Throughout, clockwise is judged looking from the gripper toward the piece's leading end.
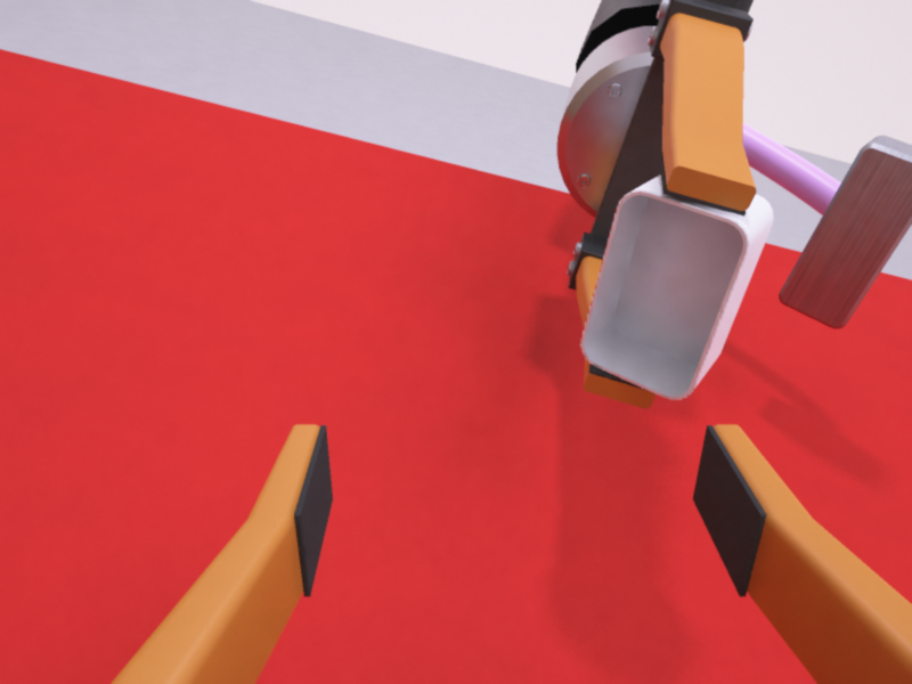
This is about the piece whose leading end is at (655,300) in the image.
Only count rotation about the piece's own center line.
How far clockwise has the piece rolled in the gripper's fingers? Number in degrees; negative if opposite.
+5.5

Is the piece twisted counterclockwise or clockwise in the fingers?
Clockwise
